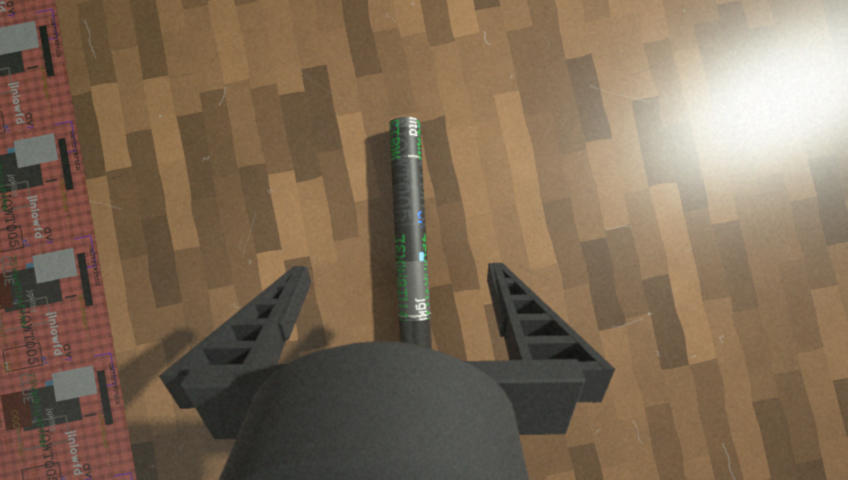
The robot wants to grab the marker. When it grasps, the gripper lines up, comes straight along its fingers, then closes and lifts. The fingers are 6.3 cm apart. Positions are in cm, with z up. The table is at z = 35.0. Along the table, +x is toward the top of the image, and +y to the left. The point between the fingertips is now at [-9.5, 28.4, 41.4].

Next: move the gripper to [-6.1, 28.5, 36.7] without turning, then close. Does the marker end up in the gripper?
No

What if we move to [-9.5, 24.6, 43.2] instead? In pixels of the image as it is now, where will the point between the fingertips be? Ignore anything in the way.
[517, 276]

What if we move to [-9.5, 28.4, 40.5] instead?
[400, 271]

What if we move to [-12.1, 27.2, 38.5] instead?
[430, 330]

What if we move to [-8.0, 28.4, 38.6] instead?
[403, 234]

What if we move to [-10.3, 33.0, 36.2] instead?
[312, 283]

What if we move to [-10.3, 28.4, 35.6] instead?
[406, 281]

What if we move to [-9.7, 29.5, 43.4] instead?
[354, 284]
